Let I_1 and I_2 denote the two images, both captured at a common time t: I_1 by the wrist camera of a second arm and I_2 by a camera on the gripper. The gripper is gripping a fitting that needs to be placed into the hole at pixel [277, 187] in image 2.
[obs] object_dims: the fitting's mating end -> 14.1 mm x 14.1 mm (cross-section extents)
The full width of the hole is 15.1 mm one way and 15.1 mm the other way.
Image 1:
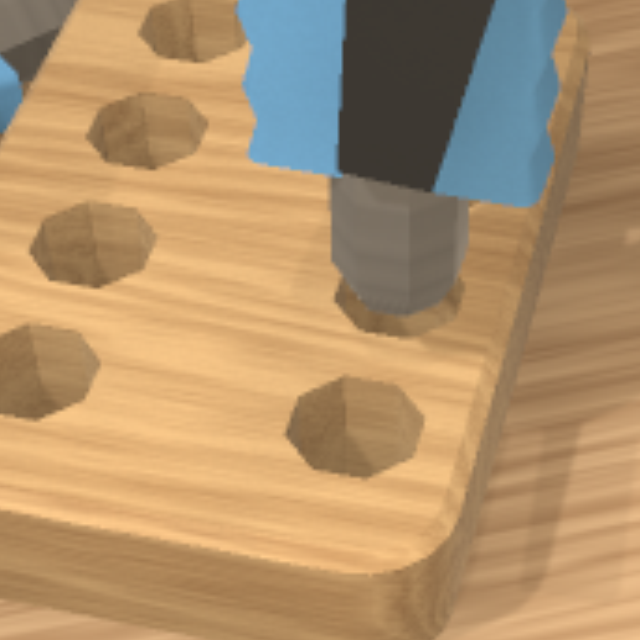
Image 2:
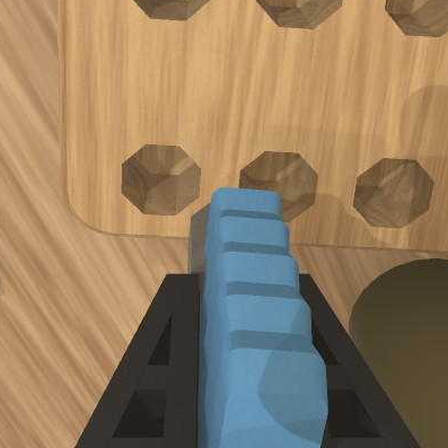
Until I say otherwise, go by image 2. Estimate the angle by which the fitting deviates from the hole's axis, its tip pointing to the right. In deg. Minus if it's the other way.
-1

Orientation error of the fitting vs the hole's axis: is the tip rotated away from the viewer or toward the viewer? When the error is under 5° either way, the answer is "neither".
neither
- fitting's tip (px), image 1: [399, 284]
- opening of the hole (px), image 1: [399, 292]
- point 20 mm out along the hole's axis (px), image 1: [402, 160]
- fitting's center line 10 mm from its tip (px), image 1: [400, 214]
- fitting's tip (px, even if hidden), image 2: [228, 222]
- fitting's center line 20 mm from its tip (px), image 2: [235, 288]
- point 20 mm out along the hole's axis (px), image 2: [289, 243]
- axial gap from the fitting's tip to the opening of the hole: 10.6 mm
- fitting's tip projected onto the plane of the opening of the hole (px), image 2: [226, 194]
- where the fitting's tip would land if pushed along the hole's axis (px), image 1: [398, 351]
